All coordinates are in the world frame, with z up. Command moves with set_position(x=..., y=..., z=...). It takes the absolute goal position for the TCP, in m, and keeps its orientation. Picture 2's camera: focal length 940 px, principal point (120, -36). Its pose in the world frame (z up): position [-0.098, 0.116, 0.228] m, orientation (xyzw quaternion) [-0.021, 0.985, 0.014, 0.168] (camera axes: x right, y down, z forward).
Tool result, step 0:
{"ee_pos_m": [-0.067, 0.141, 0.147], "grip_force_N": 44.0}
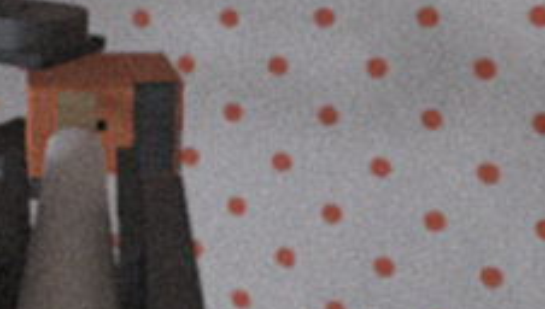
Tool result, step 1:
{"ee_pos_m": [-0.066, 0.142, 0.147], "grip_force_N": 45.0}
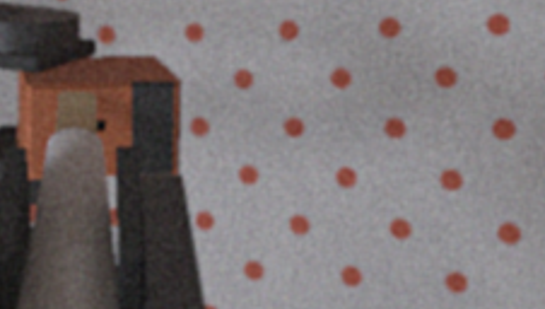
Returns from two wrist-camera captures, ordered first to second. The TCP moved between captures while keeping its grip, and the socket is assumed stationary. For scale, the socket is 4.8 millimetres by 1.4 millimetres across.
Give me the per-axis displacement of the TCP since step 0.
[0.001, 0.001, 0.000]
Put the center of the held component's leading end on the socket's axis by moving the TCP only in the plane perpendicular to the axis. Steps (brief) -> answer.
Now at [-0.066, 0.142, 0.147]
Move by [-0.001, 0.004, -0.001]
x: -0.066 - 0.001 = -0.067
y: 0.142 + 0.004 = 0.146
z: 0.147 - 0.001 = 0.146
Answer: set_position(x=-0.067, y=0.146, z=0.146)
